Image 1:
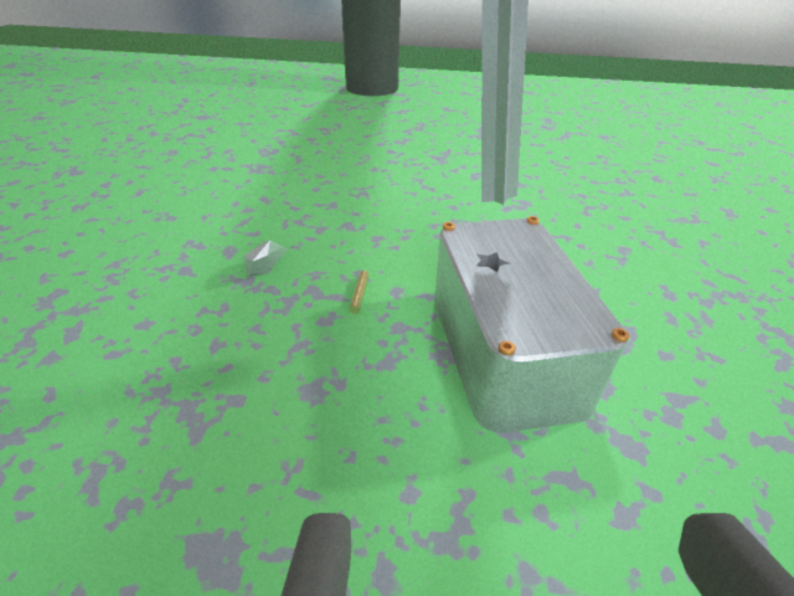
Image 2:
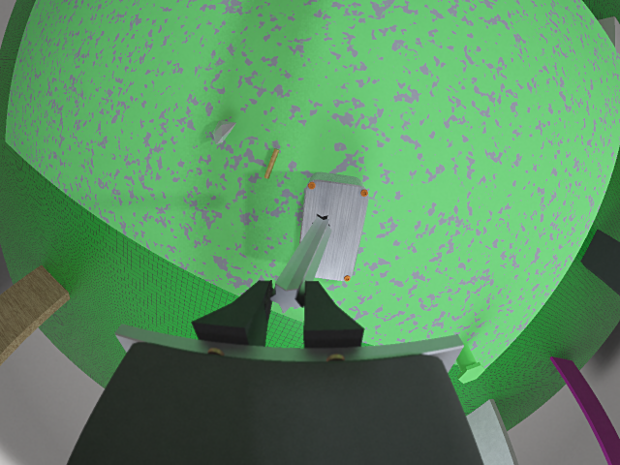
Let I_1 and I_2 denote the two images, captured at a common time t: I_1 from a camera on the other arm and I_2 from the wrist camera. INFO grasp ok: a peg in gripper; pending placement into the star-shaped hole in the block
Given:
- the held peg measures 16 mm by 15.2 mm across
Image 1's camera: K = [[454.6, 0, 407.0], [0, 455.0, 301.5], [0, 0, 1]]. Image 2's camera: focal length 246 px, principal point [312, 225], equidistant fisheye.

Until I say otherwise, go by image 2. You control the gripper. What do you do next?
Tilt the peg's back end 7° right, pivoting on its tip. Shift the peg 1.3 mm left and 7.8 mm away from the camera. Then push it straight in.
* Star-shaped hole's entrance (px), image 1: [491, 261]
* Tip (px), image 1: [497, 197]
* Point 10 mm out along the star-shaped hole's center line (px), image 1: [494, 243]
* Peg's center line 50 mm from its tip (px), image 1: [500, 72]
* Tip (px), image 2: [322, 225]
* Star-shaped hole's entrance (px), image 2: [321, 221]
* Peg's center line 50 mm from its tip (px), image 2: [309, 252]
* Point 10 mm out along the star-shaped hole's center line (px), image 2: [320, 225]
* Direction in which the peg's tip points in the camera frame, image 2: [0.20, -0.31, 0.93]
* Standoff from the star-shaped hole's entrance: 28.6 mm
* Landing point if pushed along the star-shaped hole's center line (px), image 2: [323, 213]
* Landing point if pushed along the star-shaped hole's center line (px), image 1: [488, 252]
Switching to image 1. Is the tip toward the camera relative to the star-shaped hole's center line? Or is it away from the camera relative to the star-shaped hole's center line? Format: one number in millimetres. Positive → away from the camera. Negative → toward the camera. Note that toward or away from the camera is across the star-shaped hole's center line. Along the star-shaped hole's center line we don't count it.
7.6
